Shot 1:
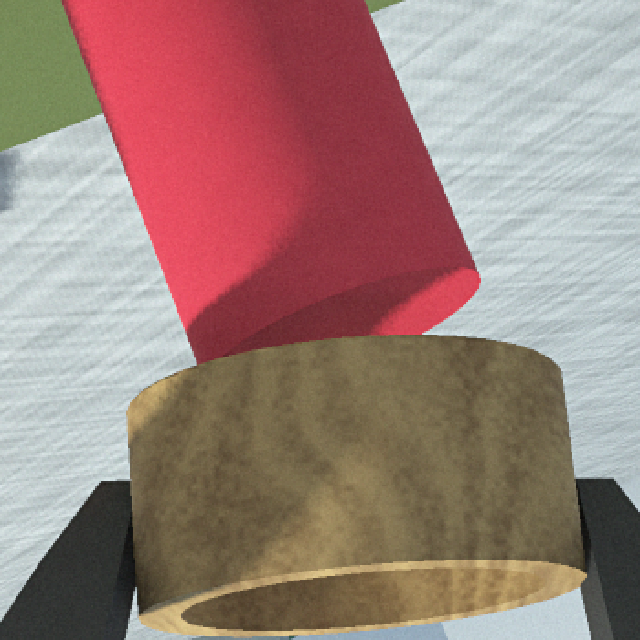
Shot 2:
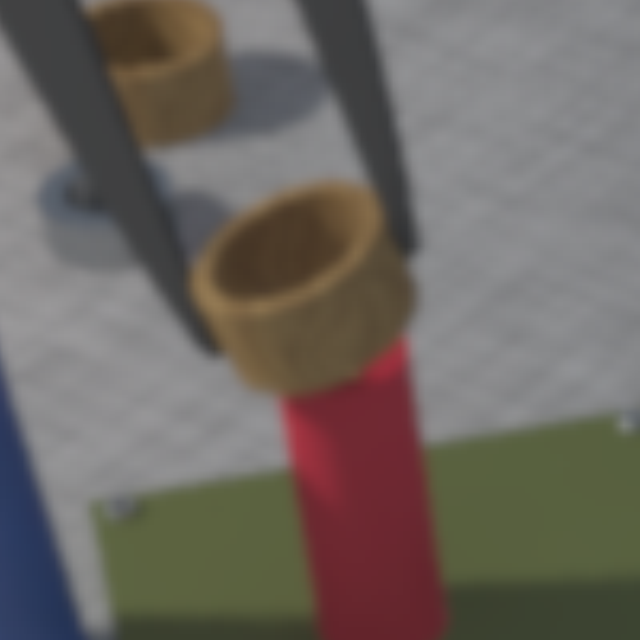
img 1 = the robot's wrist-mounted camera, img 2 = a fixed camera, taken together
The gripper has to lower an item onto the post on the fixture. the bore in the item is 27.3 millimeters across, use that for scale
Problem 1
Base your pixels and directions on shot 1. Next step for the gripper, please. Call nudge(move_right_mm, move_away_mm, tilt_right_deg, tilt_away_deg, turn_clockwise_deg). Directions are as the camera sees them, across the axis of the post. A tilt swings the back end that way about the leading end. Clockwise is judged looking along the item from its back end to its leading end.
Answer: nudge(1.7, 0.0, 16, 2, 0)
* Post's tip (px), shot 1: (344, 333)
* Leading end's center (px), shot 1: (345, 396)
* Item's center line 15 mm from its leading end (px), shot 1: (363, 590)
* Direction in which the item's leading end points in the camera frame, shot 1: [-0.09, -0.96, 0.28]
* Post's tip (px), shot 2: (340, 352)
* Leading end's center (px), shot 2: (326, 329)
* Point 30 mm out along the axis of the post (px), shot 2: (314, 183)
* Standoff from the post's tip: 0.005 m
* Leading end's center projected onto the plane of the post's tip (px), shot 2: (330, 354)
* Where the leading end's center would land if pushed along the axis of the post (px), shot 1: (324, 341)
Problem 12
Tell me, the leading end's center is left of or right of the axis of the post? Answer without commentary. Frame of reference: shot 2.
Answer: Left
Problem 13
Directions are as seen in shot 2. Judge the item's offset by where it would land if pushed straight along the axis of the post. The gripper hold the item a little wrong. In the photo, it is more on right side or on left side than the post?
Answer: Left side
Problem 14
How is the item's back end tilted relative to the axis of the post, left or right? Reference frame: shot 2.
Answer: Left
